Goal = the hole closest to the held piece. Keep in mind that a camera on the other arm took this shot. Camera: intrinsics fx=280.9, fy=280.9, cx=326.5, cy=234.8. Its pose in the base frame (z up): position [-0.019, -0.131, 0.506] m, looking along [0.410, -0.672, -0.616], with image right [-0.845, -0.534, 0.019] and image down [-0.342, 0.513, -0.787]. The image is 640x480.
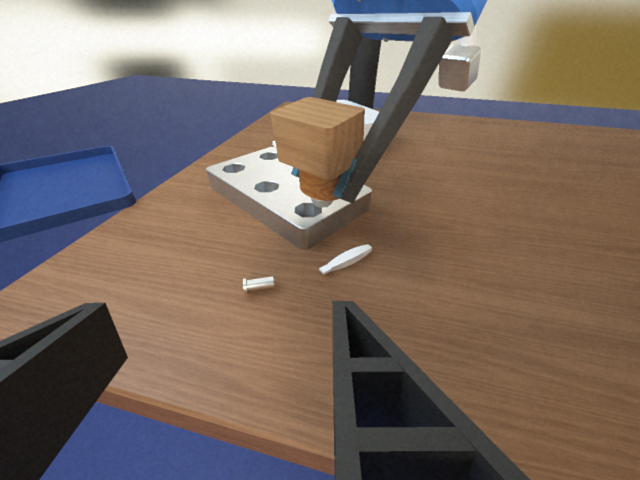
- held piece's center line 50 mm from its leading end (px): [319, 144]

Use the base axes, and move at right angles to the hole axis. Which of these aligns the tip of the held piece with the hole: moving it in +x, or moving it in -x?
+x

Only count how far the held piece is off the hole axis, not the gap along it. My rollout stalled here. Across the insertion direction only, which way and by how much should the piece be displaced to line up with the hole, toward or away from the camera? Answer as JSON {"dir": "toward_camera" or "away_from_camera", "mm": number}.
{"dir": "away_from_camera", "mm": 3}
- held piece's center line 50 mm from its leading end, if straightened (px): [323, 141]
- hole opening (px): [308, 209]
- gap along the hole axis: 9 mm

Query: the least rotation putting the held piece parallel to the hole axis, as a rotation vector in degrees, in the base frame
[5, -1, 0]
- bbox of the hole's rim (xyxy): [294, 202, 321, 217]
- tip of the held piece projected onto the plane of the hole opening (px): [322, 211]
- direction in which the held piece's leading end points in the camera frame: [0.04, 0.74, 0.67]

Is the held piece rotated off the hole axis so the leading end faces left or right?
right

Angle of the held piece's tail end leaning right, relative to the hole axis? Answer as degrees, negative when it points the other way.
-4
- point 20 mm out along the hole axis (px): [307, 188]

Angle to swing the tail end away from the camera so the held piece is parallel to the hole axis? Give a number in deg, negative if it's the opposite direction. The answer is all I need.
4

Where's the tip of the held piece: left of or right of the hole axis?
right

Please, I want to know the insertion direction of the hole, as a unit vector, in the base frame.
[0.00, 0.00, -1.00]
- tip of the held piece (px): [323, 202]
